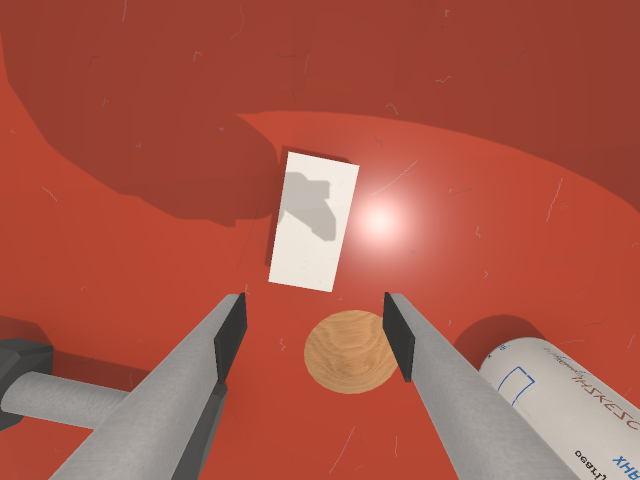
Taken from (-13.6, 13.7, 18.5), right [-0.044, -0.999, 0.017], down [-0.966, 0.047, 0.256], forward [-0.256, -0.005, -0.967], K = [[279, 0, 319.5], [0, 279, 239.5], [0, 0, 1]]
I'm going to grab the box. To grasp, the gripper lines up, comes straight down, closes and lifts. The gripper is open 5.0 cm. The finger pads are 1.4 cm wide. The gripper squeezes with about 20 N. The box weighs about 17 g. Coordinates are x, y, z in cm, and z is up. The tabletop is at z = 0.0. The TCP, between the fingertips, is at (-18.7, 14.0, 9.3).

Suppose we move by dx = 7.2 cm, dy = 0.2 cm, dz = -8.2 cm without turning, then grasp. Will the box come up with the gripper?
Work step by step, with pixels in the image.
Open fingertips: (262, 128) and (348, 128)
Their height above the table: 1.1 cm
Way in: clear.
Between the pads: nothing. They close 0.6 cm to the side of it.
Answer: No

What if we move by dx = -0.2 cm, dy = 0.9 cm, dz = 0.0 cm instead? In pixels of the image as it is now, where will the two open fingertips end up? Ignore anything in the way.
(222, 315) and (358, 314)

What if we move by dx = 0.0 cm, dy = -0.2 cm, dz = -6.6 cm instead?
(276, 254) and (360, 254)

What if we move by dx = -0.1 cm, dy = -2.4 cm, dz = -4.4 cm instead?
(313, 267) and (408, 266)

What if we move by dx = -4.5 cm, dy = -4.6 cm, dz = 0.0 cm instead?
(372, 404) and (494, 403)

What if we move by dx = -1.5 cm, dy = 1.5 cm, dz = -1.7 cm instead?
(225, 323) and (339, 322)

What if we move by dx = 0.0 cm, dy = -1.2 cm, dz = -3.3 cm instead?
(287, 274) and (391, 274)

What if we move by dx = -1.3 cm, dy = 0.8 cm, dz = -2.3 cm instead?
(244, 312) and (353, 311)

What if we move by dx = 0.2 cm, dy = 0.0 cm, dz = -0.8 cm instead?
(250, 296) and (378, 295)
